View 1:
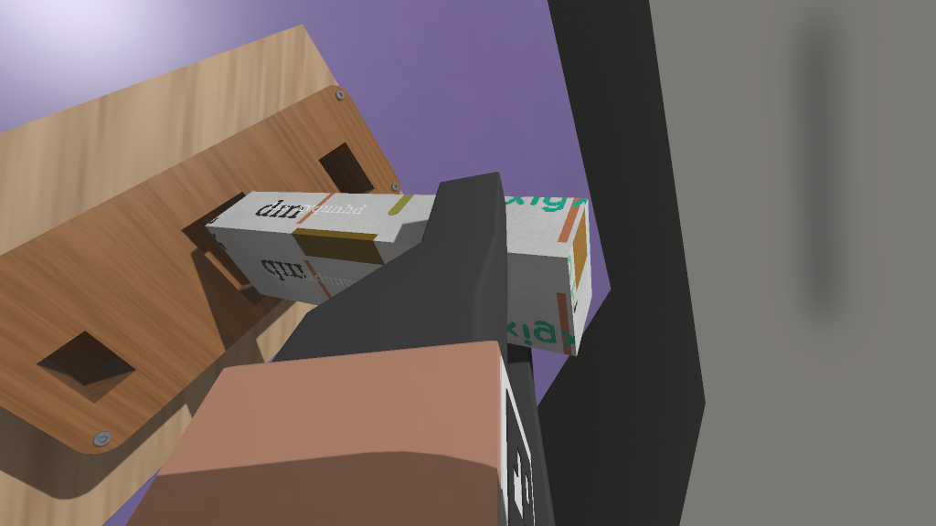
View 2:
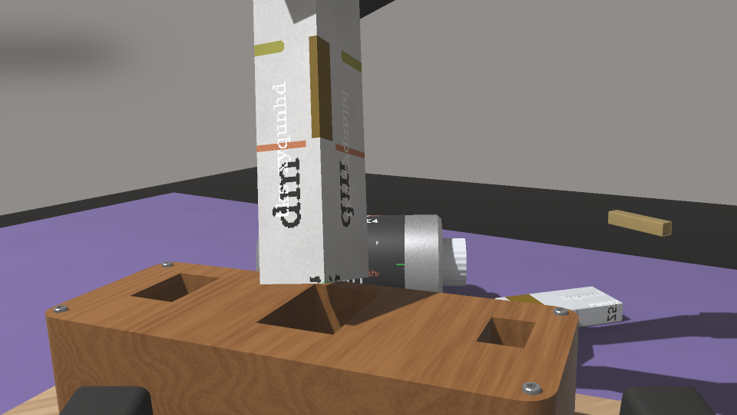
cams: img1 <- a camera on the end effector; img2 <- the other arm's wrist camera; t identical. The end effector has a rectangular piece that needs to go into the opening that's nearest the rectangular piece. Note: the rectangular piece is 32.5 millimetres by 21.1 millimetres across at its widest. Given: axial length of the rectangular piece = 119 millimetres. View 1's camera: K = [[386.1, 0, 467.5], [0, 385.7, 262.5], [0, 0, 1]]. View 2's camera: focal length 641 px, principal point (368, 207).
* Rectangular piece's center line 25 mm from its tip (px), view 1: (303, 249)
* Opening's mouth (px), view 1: (248, 249)
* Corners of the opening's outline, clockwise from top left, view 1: (180, 230), (242, 191), (302, 264), (254, 306)
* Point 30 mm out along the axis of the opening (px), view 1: (282, 245)
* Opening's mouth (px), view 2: (322, 306)
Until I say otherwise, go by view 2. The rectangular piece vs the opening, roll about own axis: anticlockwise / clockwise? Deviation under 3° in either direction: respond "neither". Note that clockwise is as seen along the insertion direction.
neither
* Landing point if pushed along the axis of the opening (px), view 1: (247, 245)
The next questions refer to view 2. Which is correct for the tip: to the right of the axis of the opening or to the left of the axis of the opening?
Left
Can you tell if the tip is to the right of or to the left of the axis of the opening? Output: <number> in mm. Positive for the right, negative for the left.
-1.3
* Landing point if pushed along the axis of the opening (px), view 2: (318, 308)
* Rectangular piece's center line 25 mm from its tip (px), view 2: (315, 200)
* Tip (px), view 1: (256, 243)
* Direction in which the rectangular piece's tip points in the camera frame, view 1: [-0.89, -0.09, 0.44]
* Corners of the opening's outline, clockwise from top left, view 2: (255, 322), (314, 283), (382, 292), (332, 334)
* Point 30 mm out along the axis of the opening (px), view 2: (318, 213)
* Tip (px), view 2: (317, 280)
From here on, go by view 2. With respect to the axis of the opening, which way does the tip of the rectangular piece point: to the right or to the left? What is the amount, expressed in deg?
Left, 0.9°
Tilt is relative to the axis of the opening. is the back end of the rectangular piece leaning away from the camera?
yes
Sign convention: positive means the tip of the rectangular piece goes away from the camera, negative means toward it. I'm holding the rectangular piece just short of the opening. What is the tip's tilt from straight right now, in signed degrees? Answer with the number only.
-15.8
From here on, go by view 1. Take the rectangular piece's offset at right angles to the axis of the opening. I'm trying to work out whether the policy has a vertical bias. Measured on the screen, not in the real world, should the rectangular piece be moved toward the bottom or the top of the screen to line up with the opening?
Bottom
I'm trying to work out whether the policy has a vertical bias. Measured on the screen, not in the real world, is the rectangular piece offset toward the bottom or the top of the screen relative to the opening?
Top
